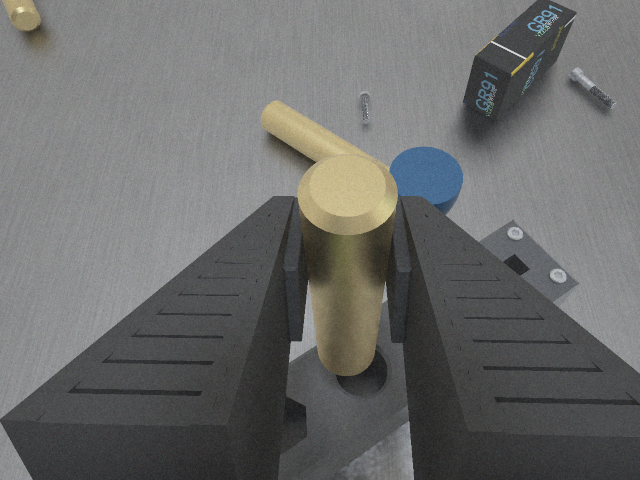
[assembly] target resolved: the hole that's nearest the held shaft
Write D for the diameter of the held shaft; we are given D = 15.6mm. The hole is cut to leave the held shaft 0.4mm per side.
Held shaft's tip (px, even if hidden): (346, 350)
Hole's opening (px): (361, 369)
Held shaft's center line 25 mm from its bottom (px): (346, 314)
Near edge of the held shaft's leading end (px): (345, 371)
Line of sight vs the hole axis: 17°
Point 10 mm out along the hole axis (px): (362, 358)
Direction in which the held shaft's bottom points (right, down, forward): [0.04, 0.51, 0.86]
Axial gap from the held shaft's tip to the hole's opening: 22 mm
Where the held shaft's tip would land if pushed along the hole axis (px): (346, 374)
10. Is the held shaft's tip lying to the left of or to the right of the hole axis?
Left
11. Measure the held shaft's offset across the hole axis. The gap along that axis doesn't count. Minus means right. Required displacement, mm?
-5 mm
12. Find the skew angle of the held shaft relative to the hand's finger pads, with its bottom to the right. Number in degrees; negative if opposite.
0
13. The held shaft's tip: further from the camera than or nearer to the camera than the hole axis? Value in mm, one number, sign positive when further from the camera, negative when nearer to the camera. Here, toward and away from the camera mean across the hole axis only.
-2
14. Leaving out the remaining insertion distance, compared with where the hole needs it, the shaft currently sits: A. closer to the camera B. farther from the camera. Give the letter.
A
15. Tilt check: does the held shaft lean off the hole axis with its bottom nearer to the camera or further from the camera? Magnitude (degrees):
0°
